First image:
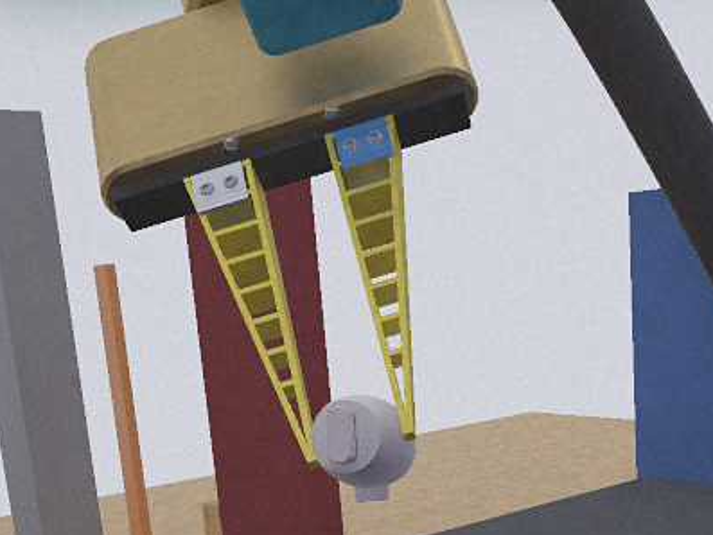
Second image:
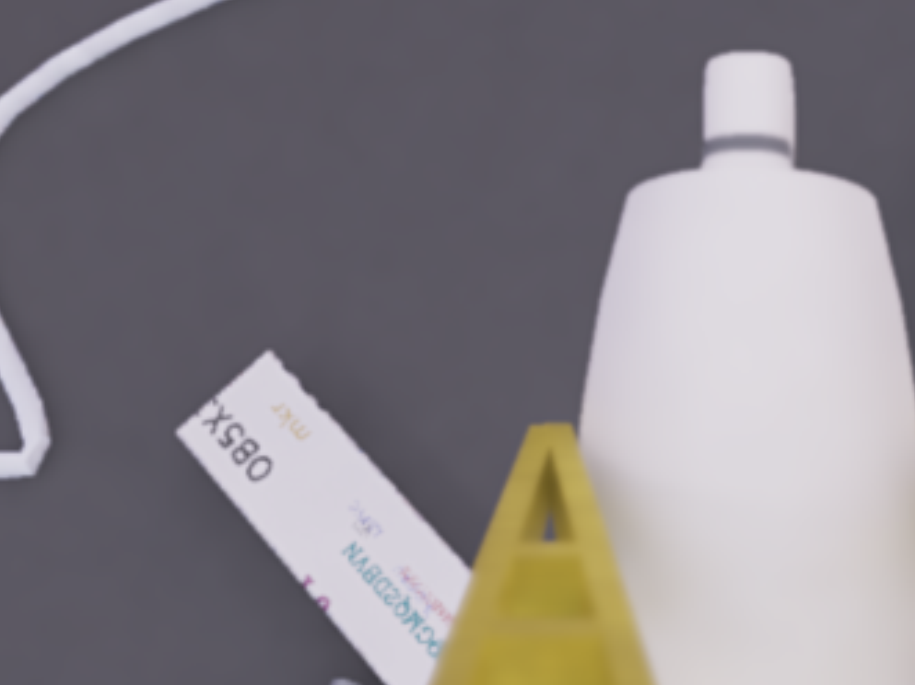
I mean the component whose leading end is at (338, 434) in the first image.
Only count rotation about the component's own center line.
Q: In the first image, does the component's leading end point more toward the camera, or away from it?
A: toward
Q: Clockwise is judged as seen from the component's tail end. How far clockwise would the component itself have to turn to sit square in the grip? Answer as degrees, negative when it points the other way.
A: 13
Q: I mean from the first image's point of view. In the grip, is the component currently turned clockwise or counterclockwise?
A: clockwise
